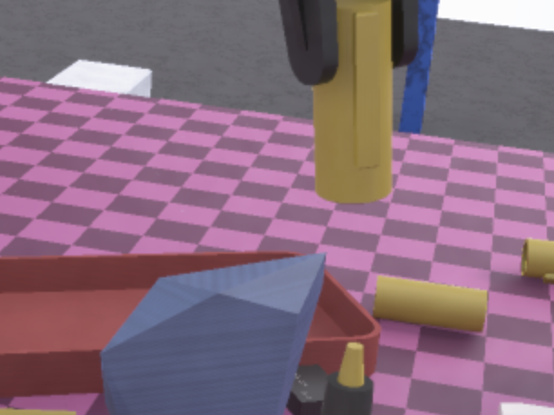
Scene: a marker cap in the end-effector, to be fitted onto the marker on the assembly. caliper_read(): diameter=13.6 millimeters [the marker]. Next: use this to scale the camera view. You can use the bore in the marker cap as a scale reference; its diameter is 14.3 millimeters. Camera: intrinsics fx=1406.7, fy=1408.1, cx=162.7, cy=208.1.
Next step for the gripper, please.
Swing the marker cap's back end 8 degrees right and 3 degrees to the far side, pivoting on its leading end. Move the marker cap 0.0054 m right and 0.0147 m to the far side. Then slide it straight on.
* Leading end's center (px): [353, 191]
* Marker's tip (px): [355, 345]
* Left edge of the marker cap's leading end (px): [315, 191]
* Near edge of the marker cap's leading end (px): [351, 204]
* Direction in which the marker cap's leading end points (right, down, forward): [0.06, 0.93, 0.35]
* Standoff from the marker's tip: 0.0459 m
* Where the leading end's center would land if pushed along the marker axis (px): [330, 366]
